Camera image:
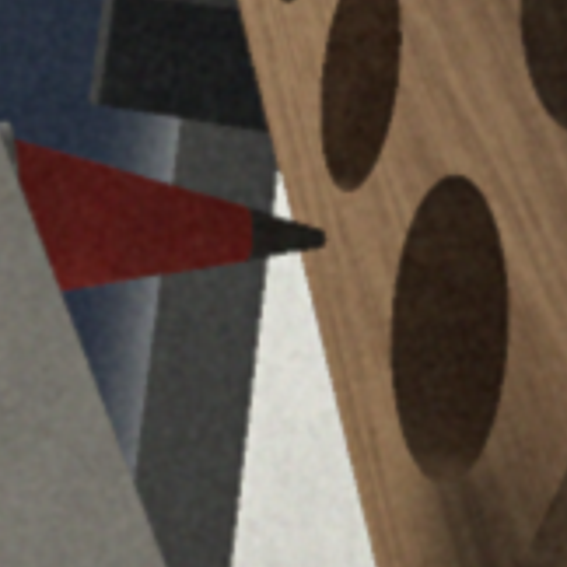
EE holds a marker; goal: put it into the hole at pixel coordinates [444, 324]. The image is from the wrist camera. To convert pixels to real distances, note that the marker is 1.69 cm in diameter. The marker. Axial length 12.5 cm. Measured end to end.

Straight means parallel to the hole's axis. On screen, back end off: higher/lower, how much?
Lower, 5°

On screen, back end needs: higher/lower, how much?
Higher, 5°

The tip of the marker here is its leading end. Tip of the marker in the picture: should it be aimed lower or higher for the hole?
lower

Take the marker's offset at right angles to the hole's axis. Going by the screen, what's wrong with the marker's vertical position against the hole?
It's high

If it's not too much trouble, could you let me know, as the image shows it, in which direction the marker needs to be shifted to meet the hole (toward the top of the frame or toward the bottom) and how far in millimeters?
Toward the bottom of the frame, 6 mm

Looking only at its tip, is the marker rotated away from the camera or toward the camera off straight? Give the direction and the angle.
Away from the camera, 2°

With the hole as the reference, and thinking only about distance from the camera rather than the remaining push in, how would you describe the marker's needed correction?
Closer to the camera
